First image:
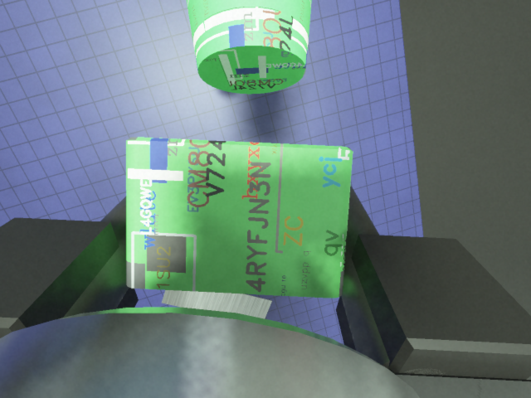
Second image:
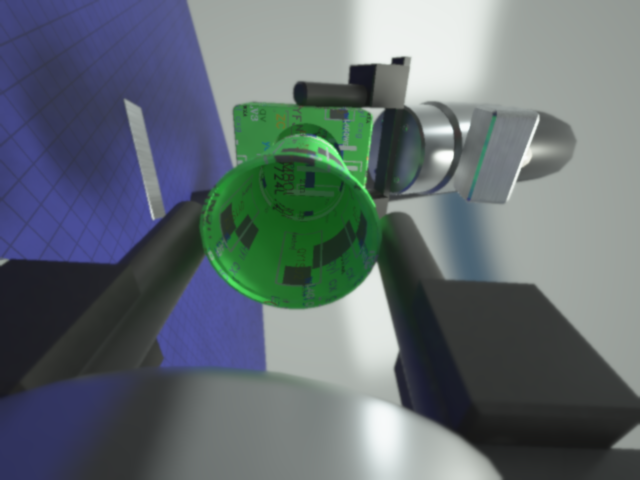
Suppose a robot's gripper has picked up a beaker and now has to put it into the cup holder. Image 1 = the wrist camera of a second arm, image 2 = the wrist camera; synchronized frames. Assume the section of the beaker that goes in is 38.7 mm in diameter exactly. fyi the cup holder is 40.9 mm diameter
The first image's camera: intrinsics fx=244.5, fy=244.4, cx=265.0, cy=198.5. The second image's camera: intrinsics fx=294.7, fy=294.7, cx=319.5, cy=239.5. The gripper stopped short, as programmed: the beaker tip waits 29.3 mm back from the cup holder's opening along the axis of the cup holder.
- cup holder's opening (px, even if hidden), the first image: [249, 155]
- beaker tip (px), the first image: [252, 74]
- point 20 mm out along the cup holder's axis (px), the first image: [252, 100]
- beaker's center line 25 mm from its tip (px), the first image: [249, 3]
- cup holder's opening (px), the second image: [305, 161]
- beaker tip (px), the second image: [303, 175]
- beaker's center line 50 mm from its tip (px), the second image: [294, 227]
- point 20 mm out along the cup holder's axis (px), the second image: [304, 170]
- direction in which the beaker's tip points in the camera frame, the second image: [0.01, -0.53, 0.85]
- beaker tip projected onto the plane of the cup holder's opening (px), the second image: [305, 162]
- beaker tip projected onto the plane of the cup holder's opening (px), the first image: [249, 155]
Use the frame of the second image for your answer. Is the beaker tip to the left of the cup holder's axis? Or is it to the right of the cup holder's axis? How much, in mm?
0 mm
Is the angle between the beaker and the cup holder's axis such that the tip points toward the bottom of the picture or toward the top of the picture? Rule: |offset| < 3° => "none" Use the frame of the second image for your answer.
up
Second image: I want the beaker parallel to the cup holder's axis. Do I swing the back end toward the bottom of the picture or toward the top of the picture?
up
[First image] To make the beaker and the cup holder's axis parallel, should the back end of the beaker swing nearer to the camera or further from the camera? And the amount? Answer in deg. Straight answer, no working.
nearer, 1°
